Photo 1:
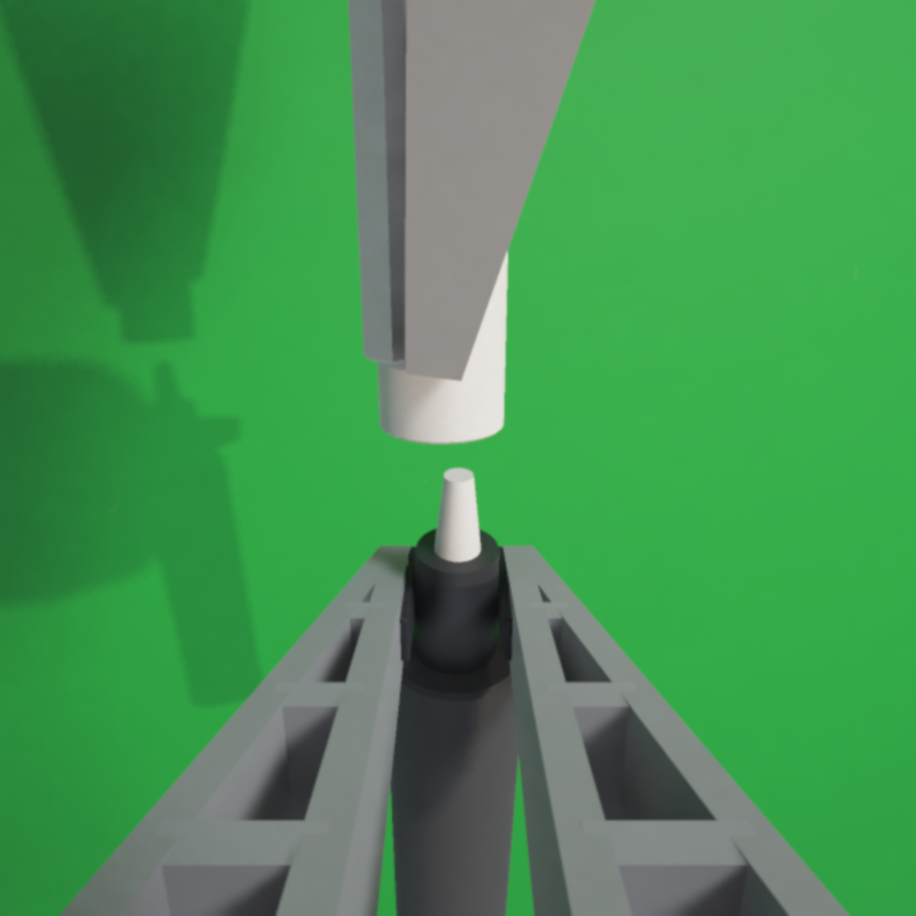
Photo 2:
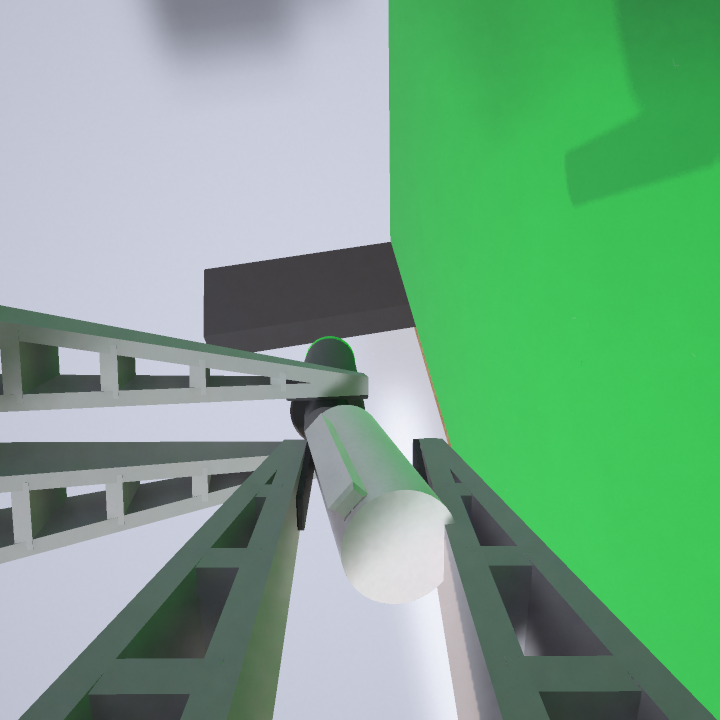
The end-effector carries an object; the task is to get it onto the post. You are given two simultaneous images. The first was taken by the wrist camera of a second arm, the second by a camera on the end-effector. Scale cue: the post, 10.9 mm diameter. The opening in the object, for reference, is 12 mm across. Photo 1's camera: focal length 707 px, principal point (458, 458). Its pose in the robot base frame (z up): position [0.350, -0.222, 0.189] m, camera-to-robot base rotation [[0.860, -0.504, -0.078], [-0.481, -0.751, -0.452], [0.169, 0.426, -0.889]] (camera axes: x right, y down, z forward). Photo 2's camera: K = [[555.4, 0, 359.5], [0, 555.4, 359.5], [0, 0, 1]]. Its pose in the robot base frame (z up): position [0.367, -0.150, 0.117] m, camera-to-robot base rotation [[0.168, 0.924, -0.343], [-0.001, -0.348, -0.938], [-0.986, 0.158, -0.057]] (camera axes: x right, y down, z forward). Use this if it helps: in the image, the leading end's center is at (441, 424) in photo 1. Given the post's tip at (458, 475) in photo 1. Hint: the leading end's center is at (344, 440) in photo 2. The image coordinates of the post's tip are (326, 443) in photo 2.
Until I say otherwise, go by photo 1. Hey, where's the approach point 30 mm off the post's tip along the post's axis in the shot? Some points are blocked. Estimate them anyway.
(463, 188)
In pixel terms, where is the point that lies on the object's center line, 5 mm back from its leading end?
(441, 381)
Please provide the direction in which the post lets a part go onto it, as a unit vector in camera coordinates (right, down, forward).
[-0.01, 0.89, 0.46]
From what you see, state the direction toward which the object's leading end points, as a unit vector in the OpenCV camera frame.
[0.00, 0.94, 0.34]
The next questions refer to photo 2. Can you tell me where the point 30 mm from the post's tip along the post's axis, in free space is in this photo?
(323, 507)
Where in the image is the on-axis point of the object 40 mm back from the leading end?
(396, 538)
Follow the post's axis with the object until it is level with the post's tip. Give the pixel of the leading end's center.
(344, 433)
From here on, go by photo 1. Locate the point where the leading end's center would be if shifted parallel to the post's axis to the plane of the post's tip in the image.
(441, 460)
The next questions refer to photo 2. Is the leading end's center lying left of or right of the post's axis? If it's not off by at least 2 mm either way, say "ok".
Right
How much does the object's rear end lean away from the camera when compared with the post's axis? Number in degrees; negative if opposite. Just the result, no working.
-0.6
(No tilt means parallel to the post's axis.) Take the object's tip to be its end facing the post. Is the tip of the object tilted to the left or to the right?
The tip is tilted to the left.
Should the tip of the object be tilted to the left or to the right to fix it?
The tip should be tilted to the right.
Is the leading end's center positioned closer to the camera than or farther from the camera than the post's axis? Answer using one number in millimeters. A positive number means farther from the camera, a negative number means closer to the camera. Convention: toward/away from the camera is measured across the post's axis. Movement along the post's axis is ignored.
-1.9
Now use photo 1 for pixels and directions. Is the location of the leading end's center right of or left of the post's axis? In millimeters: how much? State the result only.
Left, 2.0 mm
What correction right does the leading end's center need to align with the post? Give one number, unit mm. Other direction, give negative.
2.0
